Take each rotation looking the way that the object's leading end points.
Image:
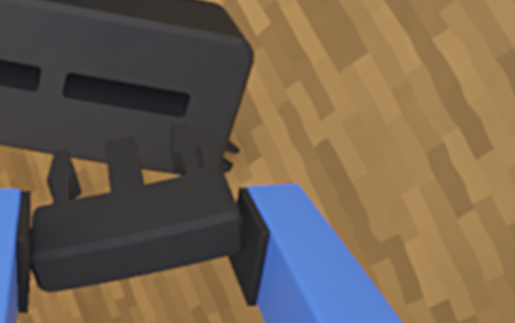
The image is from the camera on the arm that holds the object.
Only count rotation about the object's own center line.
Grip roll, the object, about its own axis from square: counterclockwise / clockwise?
Counterclockwise
